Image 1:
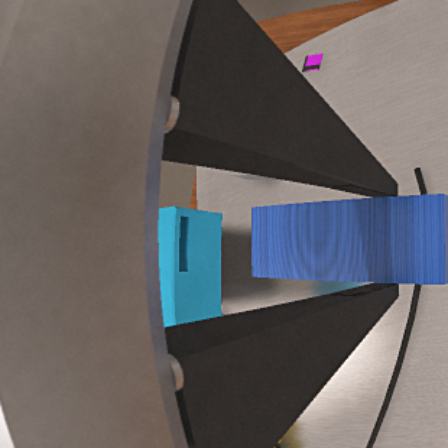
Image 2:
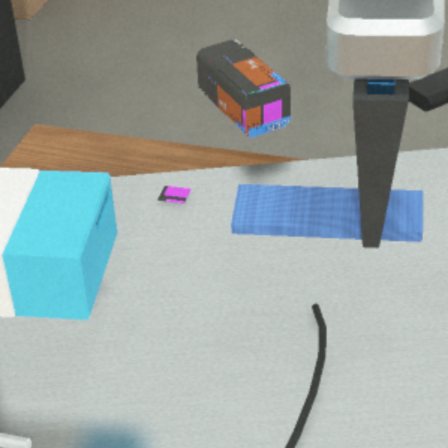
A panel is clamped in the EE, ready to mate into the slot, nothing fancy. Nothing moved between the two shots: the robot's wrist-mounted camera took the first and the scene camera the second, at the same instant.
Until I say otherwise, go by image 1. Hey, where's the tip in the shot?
(255, 242)
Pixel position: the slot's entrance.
(183, 244)
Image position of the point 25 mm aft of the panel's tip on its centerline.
(293, 241)
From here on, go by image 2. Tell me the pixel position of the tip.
(235, 208)
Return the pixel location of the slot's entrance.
(103, 209)
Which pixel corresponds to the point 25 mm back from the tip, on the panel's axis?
(281, 210)
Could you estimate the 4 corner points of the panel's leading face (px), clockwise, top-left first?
(238, 183), (238, 193), (231, 233), (230, 224)
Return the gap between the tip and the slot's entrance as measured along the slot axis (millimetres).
72.8
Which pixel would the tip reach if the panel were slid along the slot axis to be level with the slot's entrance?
(102, 203)
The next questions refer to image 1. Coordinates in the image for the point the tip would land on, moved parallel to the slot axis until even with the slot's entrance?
(178, 243)
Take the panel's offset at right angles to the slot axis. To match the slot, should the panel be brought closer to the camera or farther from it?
Farther
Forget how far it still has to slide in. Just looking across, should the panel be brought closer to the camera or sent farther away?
farther away
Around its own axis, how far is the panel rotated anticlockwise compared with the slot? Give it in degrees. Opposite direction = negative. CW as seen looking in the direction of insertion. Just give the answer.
4
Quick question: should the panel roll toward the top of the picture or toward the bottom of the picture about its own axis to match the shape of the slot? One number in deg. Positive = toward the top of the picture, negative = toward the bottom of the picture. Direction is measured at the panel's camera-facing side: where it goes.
4
